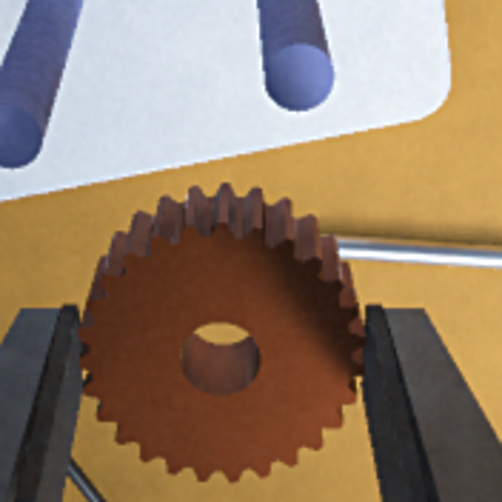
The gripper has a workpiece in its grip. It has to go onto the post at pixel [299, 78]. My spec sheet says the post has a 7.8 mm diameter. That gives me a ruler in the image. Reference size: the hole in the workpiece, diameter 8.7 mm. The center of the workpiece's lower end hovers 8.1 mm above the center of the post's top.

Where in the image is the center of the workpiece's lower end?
[223, 310]

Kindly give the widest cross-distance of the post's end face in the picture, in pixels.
71 px

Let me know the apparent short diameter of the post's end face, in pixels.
67 px

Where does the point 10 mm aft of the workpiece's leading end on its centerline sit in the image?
[221, 348]

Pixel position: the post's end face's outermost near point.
[297, 44]

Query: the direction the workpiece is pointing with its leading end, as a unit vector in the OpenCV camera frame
[0.05, -0.44, 0.90]

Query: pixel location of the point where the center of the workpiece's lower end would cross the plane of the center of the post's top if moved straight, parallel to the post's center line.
[222, 275]

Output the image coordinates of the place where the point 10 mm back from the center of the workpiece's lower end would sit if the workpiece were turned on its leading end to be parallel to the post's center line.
[223, 358]

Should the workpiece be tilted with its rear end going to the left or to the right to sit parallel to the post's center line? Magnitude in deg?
right, 1 degree

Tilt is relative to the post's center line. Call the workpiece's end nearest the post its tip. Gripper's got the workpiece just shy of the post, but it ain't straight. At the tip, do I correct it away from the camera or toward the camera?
Toward

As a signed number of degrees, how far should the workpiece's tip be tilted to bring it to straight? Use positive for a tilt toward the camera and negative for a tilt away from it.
+7°

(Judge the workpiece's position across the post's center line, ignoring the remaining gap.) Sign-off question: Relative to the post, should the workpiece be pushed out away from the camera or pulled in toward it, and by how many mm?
In toward the camera, 24.3 mm
